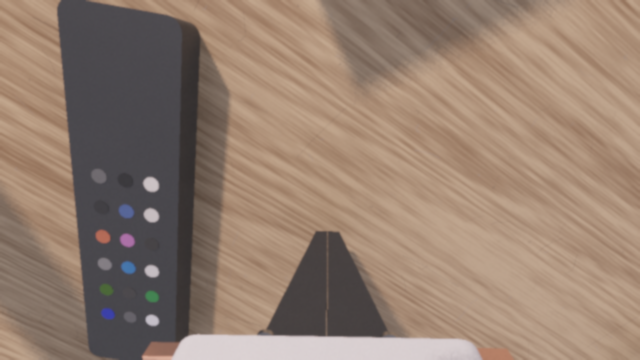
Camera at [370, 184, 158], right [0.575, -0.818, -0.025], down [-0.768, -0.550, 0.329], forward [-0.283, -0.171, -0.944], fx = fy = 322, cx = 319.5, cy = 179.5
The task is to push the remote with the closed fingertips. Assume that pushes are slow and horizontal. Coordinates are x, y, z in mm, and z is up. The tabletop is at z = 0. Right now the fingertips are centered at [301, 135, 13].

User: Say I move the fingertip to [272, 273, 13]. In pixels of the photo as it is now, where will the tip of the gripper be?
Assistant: [48, 133]

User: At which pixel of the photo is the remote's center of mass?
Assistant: [138, 210]

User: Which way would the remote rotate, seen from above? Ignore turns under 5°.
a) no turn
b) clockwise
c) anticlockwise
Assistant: c

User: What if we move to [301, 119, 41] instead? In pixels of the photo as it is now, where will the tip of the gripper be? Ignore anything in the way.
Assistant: [356, 293]

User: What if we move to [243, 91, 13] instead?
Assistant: [331, 351]
